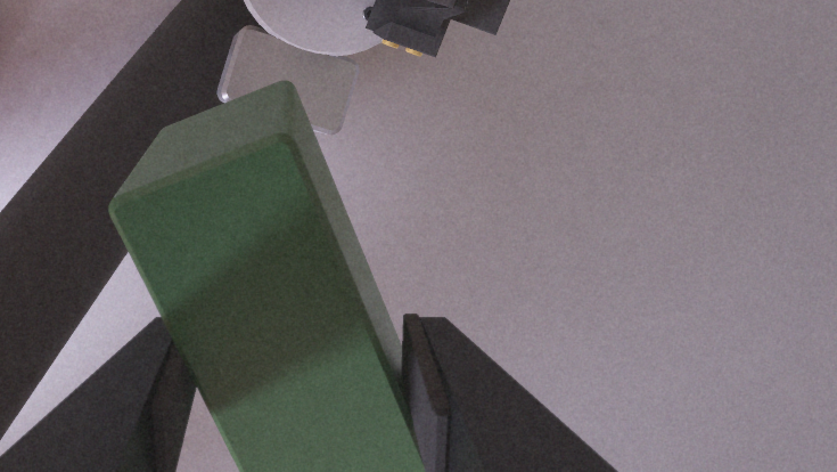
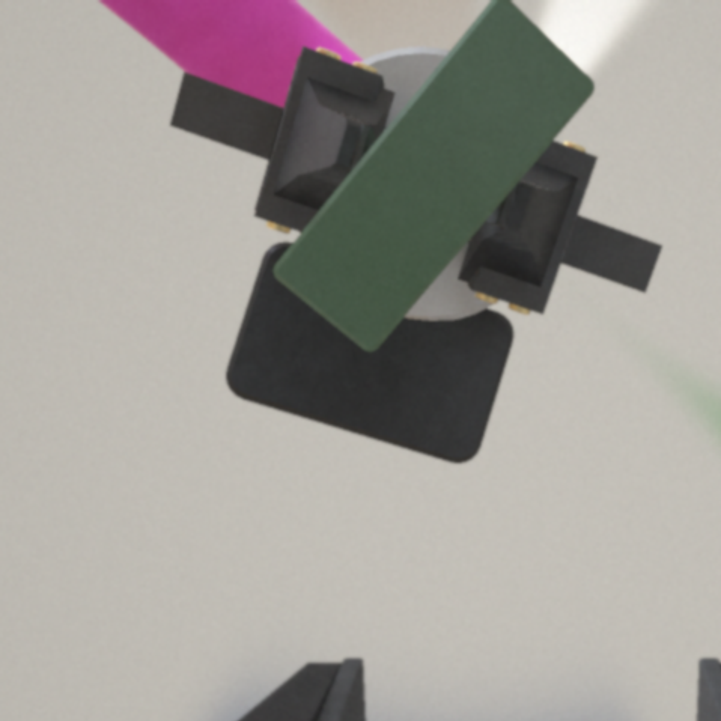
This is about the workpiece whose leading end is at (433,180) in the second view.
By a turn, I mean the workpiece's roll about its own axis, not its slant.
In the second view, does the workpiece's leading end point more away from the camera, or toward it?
toward

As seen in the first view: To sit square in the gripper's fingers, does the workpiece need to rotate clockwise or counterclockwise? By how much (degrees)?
22 deg clockwise

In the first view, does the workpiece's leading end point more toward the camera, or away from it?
away

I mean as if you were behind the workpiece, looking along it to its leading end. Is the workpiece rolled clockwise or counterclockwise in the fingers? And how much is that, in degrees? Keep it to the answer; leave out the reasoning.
22 deg counterclockwise

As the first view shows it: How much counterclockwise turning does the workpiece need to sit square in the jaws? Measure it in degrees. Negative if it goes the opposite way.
-22
